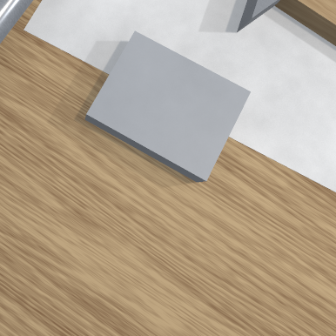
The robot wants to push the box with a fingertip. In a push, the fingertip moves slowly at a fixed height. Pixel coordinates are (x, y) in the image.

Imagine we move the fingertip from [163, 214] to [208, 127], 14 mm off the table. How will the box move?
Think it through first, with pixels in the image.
In the image, it goes mostly up.
The center of mass is at [165, 106].
The push's line passes right of the center of mass.
Pushing up, right of the center of mass, turns it counterclockwise.
Answer: It slides, and turns counterclockwise by about 30° (seen from above).
